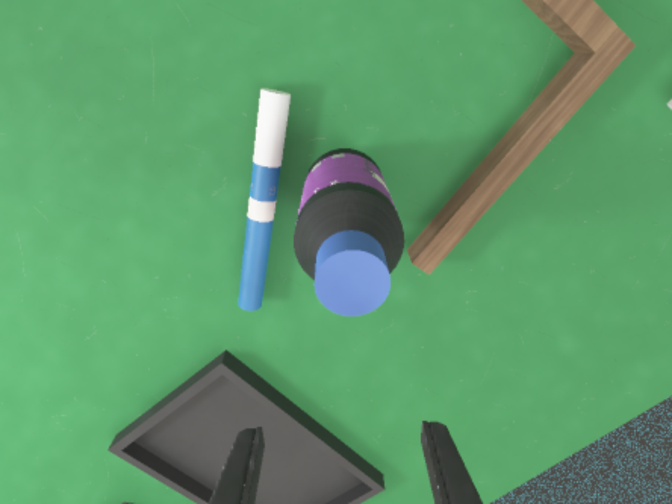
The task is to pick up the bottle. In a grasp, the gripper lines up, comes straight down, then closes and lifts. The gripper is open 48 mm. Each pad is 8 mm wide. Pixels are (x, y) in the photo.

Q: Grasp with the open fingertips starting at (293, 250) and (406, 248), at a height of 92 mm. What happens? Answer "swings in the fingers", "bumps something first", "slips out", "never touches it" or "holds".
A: holds
